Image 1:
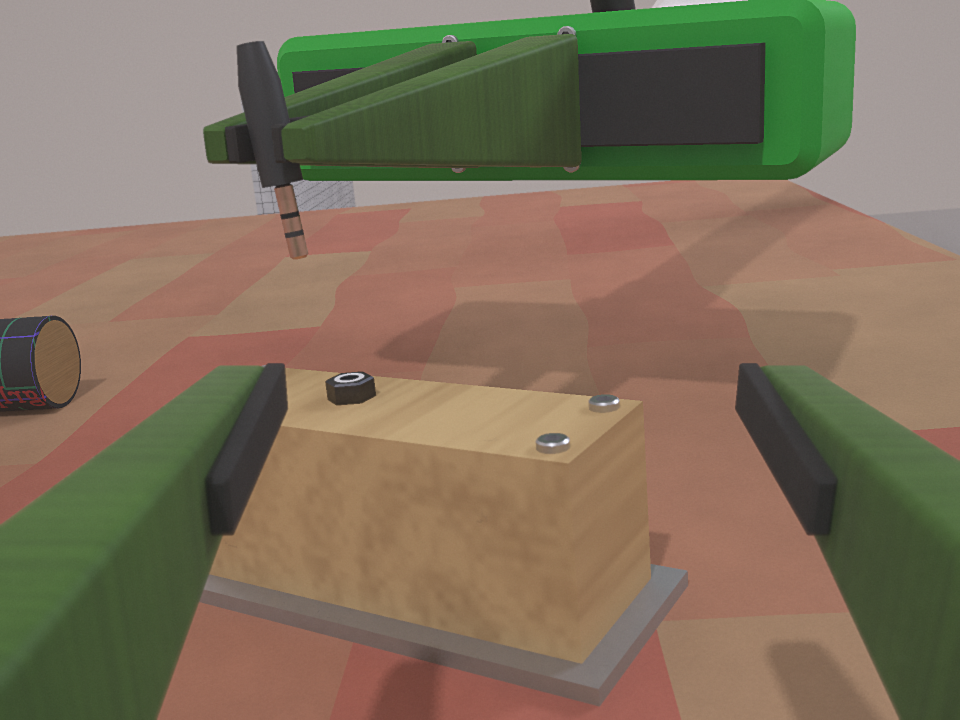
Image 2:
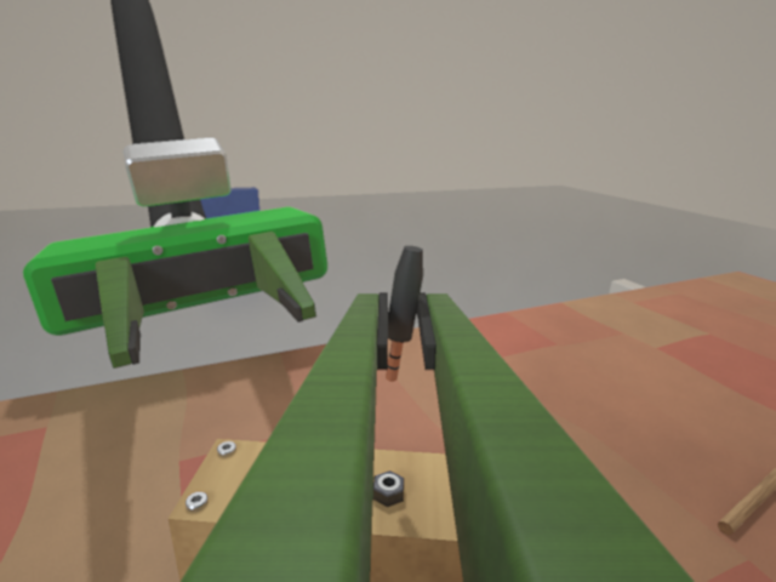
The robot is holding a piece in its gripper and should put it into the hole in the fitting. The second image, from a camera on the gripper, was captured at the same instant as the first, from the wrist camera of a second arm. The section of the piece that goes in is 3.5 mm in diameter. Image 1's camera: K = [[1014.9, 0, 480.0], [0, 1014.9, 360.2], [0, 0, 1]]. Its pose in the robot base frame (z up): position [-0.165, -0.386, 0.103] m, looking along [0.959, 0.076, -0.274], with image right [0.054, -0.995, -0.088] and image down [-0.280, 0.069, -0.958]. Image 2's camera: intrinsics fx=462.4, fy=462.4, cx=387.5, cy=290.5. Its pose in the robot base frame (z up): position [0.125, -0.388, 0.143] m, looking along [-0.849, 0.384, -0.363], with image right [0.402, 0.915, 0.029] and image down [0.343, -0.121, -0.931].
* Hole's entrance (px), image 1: (349, 377)
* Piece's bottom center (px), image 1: (299, 258)
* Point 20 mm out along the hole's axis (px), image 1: (336, 281)
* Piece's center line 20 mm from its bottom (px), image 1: (275, 151)
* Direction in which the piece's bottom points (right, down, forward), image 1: [0.19, 0.96, 0.22]
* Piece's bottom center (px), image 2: (391, 379)
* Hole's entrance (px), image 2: (389, 482)
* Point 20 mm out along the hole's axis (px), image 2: (391, 424)
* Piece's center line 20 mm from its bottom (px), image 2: (401, 316)
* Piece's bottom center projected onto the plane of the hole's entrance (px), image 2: (388, 455)
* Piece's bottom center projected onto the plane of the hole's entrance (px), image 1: (318, 394)
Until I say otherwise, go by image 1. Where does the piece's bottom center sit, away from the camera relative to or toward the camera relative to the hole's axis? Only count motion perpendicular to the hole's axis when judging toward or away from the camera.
Toward
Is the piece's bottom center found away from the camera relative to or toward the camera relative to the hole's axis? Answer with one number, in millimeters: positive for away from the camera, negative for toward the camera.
-9
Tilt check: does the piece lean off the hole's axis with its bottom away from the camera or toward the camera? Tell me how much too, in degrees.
Toward, 4°
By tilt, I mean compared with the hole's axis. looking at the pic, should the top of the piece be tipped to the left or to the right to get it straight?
right
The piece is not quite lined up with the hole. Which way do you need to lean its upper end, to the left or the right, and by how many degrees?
To the right, 5°
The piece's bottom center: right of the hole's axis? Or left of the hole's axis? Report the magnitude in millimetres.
Left, 6 mm
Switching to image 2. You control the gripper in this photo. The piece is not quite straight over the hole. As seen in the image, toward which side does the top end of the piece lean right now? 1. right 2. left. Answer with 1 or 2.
1
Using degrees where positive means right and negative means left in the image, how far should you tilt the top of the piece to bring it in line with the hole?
-7°
